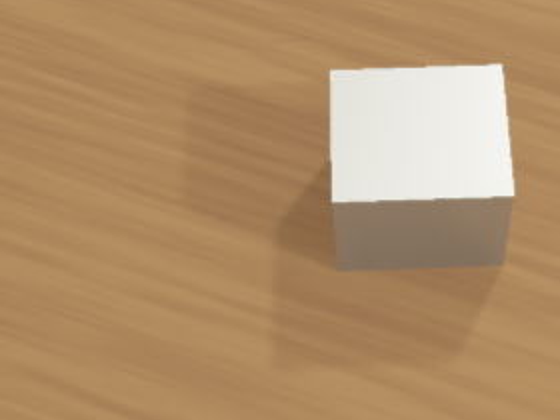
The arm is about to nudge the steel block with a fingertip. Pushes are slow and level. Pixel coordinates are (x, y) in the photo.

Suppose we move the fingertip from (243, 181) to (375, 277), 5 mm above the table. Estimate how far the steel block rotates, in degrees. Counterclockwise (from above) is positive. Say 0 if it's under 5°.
31
